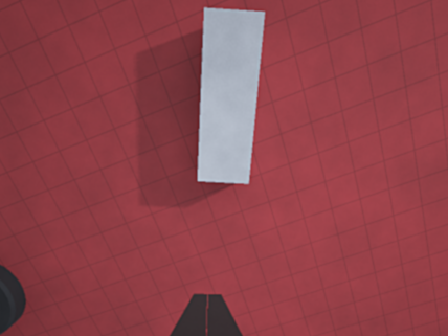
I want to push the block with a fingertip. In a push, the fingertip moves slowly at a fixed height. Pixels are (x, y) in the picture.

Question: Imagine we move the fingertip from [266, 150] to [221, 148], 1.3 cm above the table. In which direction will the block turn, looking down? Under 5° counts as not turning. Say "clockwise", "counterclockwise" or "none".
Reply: clockwise
